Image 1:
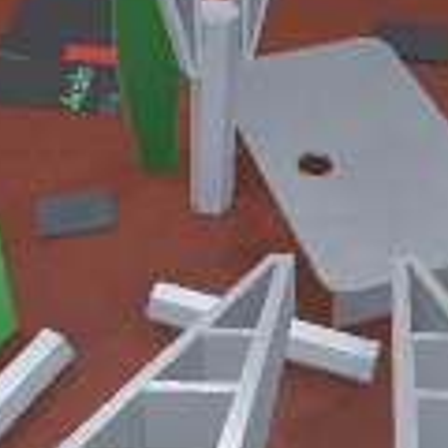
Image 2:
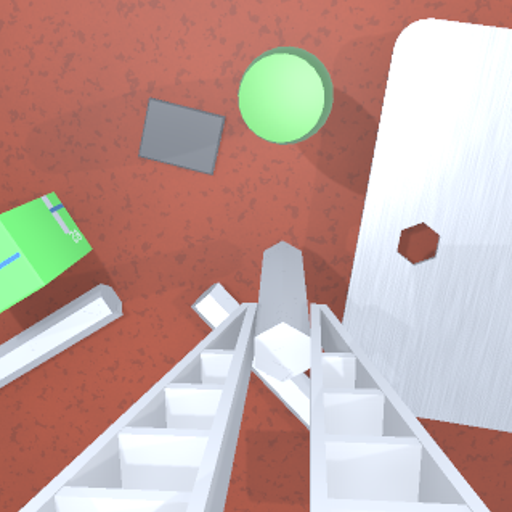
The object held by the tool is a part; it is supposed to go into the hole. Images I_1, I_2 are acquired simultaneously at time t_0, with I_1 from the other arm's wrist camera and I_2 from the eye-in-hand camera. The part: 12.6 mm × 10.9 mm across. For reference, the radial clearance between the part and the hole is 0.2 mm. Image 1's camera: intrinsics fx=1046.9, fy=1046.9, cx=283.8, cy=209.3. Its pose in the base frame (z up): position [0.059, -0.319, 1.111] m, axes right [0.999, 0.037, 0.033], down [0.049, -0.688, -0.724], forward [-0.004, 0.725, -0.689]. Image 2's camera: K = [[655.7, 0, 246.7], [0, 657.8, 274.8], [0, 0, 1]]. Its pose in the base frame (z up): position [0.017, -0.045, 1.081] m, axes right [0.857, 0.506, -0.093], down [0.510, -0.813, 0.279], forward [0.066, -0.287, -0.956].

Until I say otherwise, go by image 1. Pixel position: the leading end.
[210, 200]
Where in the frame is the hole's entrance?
[314, 163]
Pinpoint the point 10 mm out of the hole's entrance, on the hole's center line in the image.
[316, 139]
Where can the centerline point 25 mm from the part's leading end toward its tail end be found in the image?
[212, 135]
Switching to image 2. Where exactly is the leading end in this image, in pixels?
[282, 261]
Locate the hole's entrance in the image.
[418, 244]
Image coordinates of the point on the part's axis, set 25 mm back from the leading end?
[282, 288]
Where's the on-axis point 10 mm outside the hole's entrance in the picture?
[424, 252]
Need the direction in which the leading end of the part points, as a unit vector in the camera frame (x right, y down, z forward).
[0.05, -0.29, 0.96]
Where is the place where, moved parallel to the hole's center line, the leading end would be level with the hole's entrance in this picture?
[283, 257]
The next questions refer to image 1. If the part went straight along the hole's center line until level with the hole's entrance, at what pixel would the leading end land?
[210, 211]
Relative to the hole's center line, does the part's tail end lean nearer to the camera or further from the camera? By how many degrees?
Further, 1°
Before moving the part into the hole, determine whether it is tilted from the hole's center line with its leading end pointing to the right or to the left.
Left
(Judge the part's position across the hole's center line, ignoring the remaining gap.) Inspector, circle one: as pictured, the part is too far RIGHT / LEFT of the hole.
Left
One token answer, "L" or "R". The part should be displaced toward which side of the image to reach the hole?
R
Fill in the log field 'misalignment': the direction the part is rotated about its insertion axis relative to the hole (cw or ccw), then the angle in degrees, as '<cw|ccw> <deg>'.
ccw 8
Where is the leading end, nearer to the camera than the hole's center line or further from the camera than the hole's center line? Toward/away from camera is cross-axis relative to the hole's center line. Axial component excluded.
Nearer
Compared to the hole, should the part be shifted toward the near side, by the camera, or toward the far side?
Toward the far side, 23.2 mm.
